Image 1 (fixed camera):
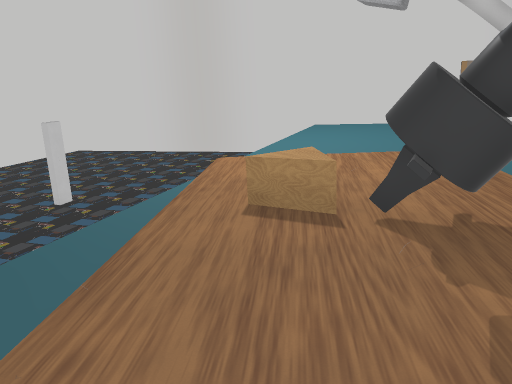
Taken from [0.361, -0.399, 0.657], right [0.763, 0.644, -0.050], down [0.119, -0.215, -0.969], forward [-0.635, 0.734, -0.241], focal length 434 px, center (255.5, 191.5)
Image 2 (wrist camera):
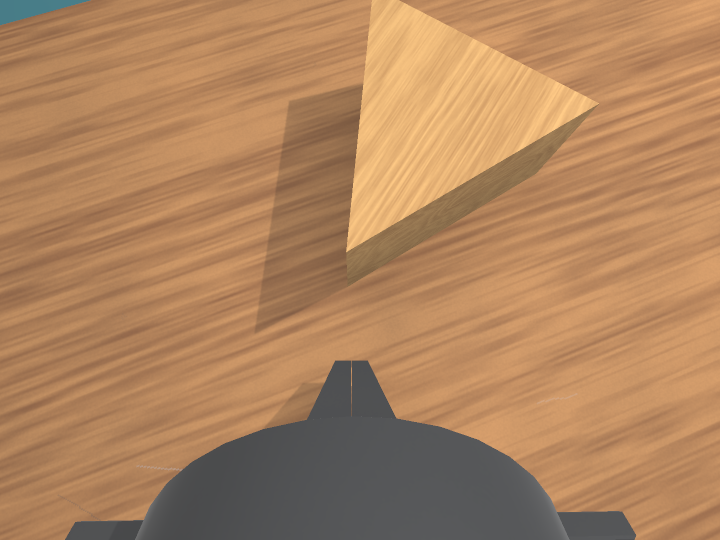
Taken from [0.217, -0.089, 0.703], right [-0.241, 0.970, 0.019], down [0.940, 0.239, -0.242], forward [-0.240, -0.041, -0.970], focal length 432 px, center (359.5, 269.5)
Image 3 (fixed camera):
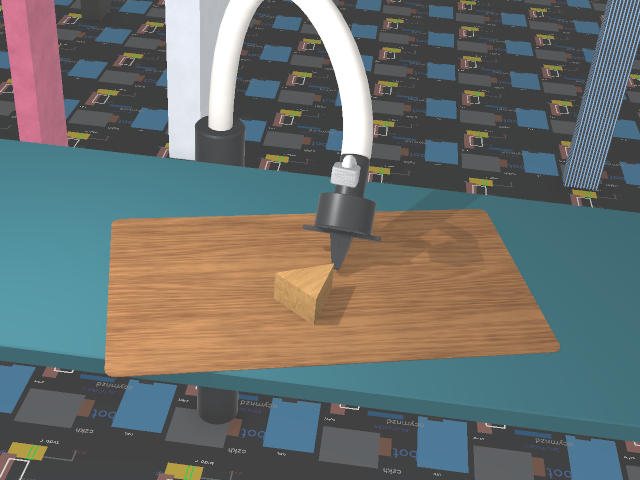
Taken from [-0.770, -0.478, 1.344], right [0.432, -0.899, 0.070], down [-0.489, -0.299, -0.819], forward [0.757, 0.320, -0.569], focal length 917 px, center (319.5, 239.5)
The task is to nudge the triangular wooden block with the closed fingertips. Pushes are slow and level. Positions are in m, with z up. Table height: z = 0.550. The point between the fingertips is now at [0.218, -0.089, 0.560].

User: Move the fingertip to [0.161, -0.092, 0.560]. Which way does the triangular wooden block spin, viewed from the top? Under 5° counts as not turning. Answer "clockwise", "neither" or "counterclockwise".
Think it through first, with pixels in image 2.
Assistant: The push goes from [351, 379] to [381, 215].
In image 2, it goes mostly up.
The center of mass is at [427, 146]. Projected to the push's height, it's at [422, 163].
The push's line passes left of the center of mass.
Pushing up, left of the center of mass, turns it clockwise.
Answer: clockwise

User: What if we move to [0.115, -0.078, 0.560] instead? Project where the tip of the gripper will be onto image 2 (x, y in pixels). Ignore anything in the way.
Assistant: [448, 113]
